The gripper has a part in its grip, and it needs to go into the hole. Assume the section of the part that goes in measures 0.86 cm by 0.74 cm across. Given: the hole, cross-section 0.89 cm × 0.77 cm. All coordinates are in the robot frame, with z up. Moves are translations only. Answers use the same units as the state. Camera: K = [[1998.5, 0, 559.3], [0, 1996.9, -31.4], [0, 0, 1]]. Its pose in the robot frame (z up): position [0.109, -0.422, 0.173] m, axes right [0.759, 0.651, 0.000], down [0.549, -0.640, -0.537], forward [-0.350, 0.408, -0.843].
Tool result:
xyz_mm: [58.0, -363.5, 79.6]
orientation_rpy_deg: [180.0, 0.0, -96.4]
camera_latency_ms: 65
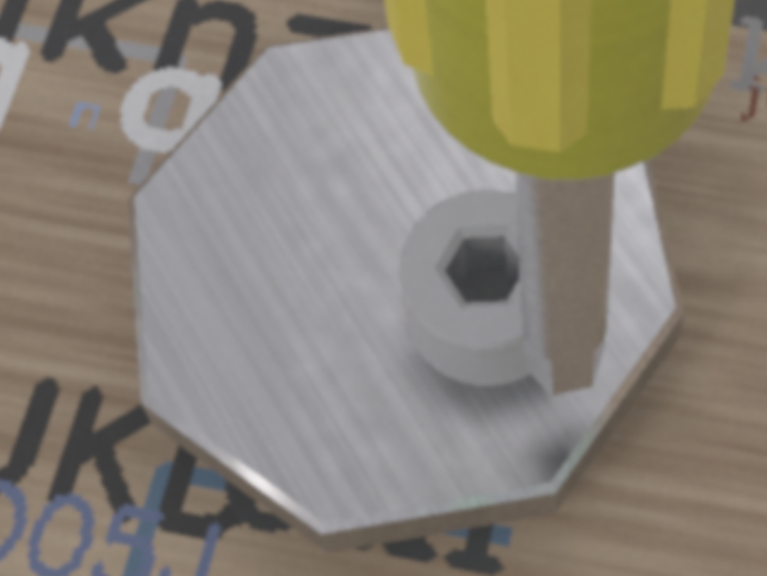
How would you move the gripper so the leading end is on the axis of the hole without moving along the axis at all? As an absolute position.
[43.3, -359.6, 79.6]
